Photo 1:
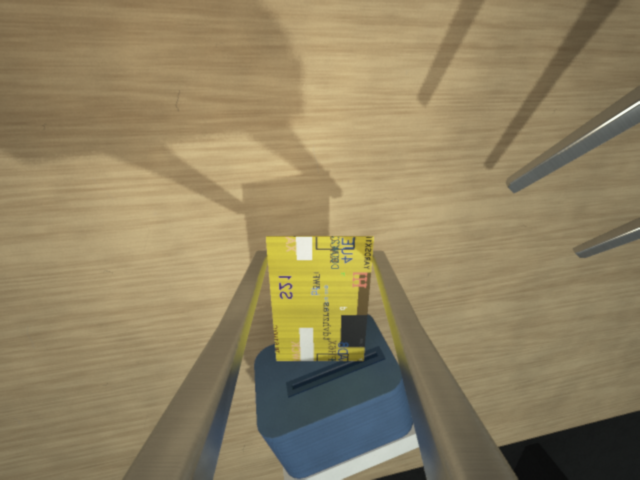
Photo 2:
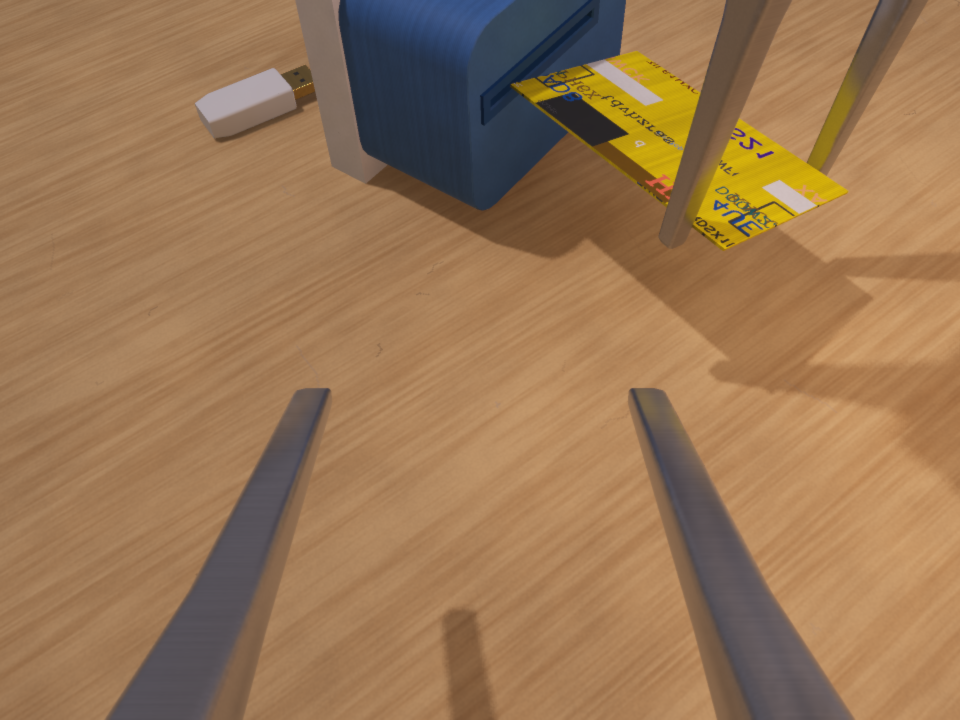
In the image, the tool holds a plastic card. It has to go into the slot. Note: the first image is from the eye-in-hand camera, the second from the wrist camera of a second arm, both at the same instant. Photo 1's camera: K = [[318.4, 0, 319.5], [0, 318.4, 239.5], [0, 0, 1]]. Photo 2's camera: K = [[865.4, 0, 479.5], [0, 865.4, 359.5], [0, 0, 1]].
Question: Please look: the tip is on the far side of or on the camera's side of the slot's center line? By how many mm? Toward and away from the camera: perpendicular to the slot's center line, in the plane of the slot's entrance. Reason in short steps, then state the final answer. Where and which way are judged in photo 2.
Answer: Photo 2: tip at (576, 67), slot at (544, 57)
Photo 1: tip at (319, 360), slot at (334, 370)
Let g be the gap along the axis, d the offset away from photo 2's camera, and s the offset downward in photo 2
s ≈ -0.6 mm
In photo 2 it looks 10.4 mm out along the axis: 0.9 g + 0.44 d = 10.4
In photo 1 it looks -6.3 mm across the axis (right is positive): -0.73 d + 0.68 s = -6.3
Solving: g = 7.6 mm, d = 8.1 mm
Answer: far side, 8.1 mm
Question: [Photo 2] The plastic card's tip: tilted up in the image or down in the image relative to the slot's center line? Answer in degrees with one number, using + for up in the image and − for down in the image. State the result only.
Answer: 10
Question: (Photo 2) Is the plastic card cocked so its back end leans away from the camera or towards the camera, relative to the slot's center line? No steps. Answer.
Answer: towards
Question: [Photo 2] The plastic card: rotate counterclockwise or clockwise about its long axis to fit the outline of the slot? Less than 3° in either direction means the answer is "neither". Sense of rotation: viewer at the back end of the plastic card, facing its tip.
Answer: counterclockwise
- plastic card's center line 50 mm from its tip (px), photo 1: (319, 295)
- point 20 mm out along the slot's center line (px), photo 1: (326, 349)
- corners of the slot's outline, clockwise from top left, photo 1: (292, 385), (375, 352), (377, 355), (292, 389)
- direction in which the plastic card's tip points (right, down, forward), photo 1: [0.00, 0.89, 0.45]
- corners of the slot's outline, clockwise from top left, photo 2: (491, 100), (593, 9), (592, 17), (491, 108)
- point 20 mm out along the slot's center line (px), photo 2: (600, 79)
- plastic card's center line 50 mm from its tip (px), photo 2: (691, 149)
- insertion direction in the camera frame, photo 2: [-0.80, -0.47, 0.37]
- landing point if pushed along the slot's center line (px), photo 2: (555, 59)
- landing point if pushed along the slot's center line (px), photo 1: (323, 368)
